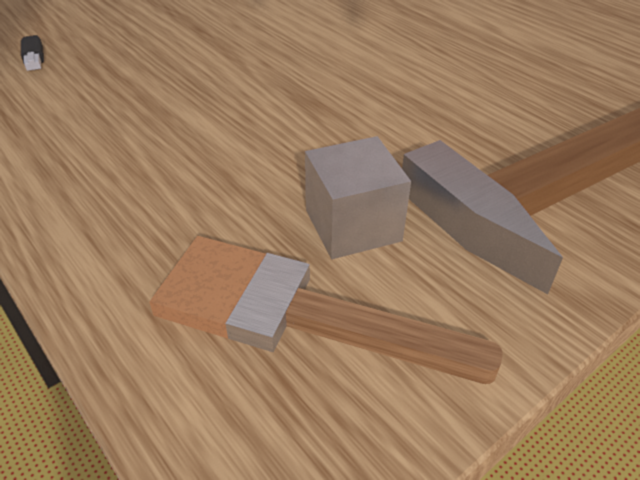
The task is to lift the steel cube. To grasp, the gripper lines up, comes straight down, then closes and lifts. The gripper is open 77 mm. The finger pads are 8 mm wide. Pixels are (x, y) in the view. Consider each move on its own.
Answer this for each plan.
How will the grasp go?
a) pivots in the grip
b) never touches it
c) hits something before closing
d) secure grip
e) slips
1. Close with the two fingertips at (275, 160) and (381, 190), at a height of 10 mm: c
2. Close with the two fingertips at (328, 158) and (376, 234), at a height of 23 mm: d
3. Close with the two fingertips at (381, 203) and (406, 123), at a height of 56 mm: b
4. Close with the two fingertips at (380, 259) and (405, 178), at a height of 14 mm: c
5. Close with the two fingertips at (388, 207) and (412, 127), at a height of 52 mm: b
